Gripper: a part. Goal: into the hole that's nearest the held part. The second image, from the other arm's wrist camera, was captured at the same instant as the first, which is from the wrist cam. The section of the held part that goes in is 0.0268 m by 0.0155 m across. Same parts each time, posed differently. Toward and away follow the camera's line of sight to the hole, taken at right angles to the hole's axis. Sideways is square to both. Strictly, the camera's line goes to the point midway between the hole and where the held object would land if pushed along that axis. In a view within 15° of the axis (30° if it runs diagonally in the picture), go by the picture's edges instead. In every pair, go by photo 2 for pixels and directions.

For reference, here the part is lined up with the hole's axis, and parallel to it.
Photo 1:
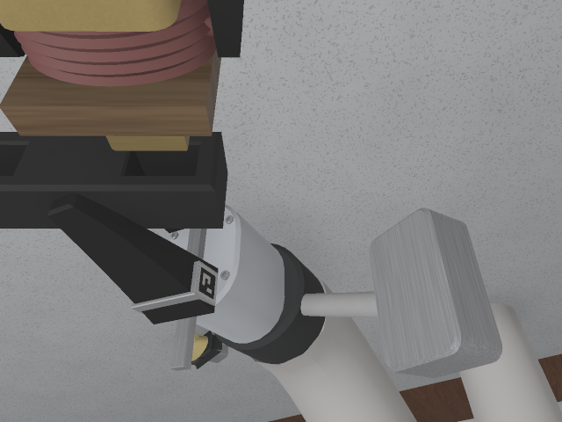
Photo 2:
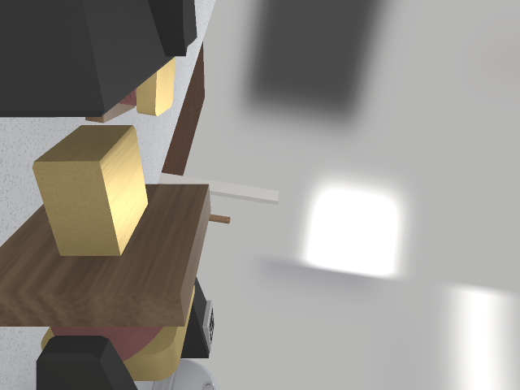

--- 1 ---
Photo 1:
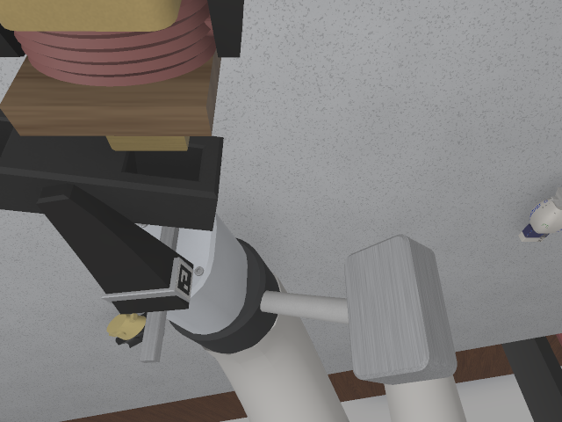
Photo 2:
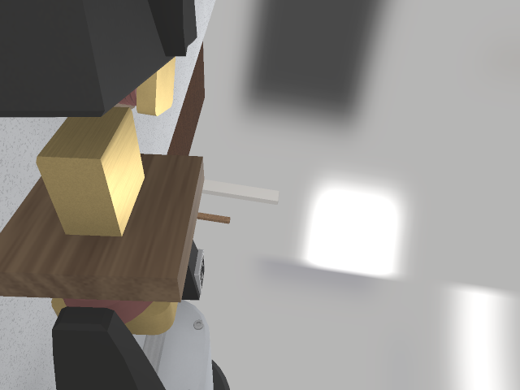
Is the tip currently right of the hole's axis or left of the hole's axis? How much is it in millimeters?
0 mm
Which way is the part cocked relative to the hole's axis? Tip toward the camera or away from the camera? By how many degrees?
toward, 12°
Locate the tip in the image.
(87, 129)

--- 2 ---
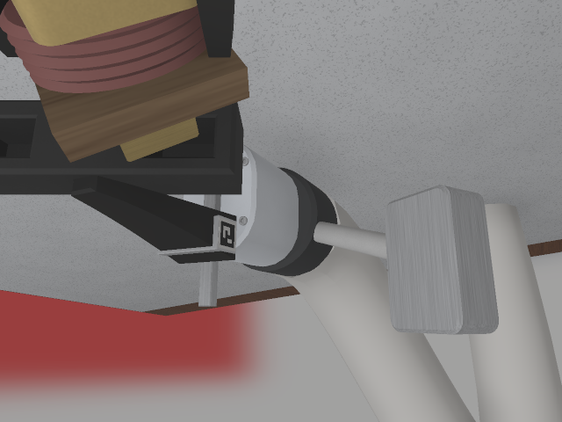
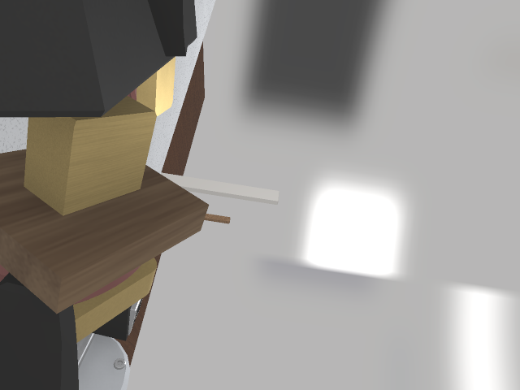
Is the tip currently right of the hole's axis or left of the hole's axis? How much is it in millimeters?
right, 4 mm
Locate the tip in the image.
(99, 103)

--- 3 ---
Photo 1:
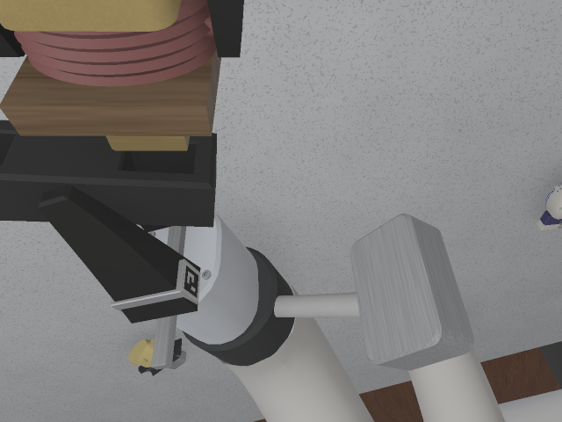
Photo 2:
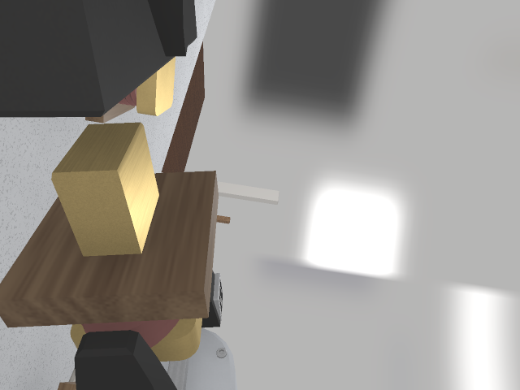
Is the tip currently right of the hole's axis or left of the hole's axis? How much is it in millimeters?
right, 3 mm
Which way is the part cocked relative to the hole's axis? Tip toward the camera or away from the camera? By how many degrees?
toward, 6°
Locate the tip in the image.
(101, 144)
